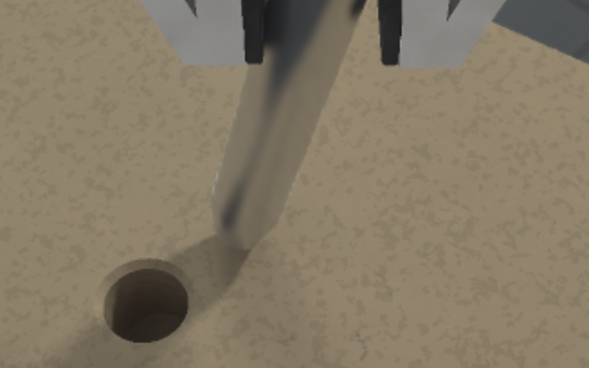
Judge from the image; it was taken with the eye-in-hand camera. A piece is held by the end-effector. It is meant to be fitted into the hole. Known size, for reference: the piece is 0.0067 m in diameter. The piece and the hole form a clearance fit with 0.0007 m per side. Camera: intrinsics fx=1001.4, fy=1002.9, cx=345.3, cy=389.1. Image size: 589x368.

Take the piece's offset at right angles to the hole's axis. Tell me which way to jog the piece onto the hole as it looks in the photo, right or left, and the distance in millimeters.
Left, 10.0 millimeters
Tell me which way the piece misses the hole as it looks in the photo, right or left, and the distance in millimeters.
Right, 10.0 millimeters
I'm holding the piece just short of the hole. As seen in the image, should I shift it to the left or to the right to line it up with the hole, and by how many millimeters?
To the left, 10.0 mm
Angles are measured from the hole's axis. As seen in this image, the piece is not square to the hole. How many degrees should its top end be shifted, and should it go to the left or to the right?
18 degrees, to the left
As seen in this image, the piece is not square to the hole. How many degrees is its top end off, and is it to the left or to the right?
18 degrees, to the right
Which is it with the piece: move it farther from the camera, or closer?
Move it closer to the camera, 4.2 mm.
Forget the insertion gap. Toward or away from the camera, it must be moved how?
Toward the camera
